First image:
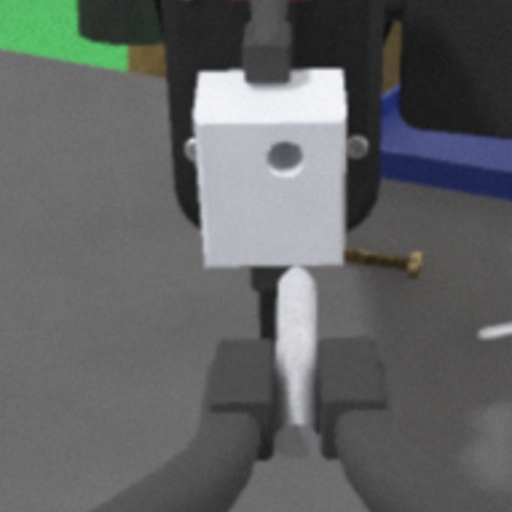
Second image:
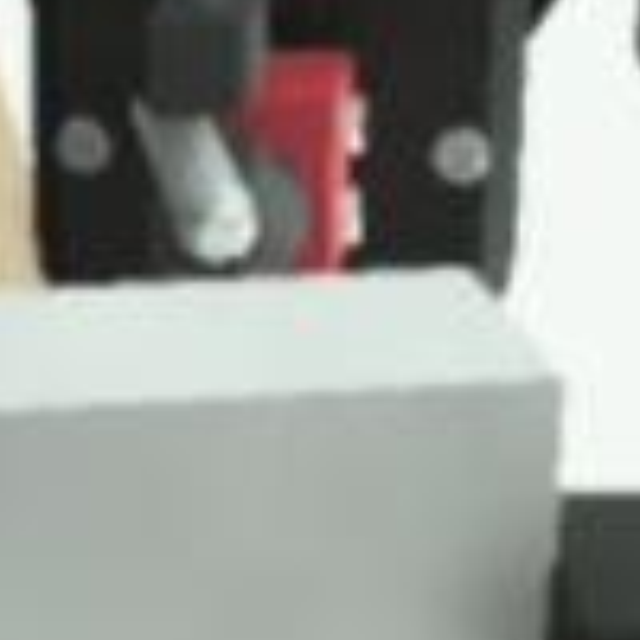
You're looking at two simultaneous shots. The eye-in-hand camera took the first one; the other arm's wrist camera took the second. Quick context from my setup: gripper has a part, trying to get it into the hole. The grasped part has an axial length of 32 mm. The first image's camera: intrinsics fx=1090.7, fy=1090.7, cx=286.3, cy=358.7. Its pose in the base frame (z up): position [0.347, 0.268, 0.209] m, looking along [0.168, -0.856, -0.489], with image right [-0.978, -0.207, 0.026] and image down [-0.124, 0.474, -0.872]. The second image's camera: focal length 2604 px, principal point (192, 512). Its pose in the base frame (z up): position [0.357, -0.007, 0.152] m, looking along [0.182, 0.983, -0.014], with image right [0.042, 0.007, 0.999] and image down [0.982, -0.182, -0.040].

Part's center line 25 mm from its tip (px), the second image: (177, 134)
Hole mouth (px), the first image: (285, 159)
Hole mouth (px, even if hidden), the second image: (321, 449)
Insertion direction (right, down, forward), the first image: [0.00, -0.63, 0.78]
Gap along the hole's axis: 31.7 mm
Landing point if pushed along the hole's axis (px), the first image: (294, 152)
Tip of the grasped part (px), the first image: (297, 276)
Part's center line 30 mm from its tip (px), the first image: (296, 428)
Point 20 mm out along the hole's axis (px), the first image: (285, 232)
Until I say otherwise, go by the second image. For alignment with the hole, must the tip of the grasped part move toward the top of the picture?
No
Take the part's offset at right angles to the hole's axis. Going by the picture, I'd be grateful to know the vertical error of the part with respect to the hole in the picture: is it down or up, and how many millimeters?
Up, 1.4 mm
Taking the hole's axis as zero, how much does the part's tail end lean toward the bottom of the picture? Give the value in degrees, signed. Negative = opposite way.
1
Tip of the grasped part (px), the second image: (222, 234)
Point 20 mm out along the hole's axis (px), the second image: (242, 320)
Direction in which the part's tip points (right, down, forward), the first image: [0.01, -0.58, 0.81]
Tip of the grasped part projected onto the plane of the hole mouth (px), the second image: (343, 421)
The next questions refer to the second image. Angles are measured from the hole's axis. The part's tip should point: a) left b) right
b
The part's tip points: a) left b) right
a
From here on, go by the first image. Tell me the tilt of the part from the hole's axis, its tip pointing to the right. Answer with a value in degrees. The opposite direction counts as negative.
1
